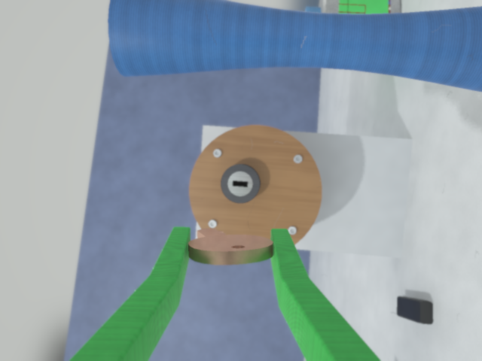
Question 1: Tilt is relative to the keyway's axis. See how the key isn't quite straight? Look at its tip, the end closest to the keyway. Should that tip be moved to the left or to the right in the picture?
Right

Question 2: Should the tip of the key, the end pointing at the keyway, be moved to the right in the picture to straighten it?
Yes

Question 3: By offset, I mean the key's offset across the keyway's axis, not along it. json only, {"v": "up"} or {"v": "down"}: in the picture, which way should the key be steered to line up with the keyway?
{"v": "up"}

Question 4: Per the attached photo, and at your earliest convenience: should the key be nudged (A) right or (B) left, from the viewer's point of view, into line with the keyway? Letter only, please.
A

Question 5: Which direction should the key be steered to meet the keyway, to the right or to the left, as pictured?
It should be steered to the right.
